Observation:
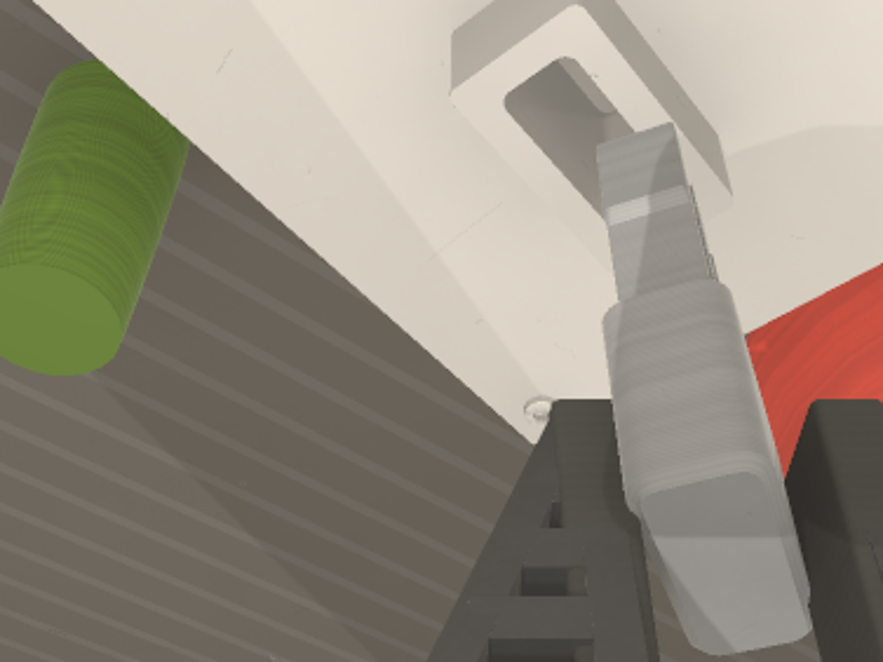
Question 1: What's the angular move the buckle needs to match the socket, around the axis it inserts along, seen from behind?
18 degrees counterclockwise

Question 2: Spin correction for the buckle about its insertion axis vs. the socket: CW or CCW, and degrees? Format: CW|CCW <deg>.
CCW 18

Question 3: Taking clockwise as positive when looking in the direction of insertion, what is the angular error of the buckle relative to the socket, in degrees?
18°

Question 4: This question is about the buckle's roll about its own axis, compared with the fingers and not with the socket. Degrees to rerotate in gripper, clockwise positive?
+22°

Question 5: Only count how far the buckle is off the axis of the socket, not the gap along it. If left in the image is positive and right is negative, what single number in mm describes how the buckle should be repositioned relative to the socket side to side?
+5 mm

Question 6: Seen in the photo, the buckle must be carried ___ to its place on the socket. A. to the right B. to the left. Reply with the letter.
B

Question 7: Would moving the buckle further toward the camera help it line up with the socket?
Yes

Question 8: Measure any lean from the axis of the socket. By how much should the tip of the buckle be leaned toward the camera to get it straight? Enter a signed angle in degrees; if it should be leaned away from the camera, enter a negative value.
-2°

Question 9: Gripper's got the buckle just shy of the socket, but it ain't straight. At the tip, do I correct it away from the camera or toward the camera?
Away

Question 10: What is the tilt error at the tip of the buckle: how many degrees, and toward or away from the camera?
2° toward the camera
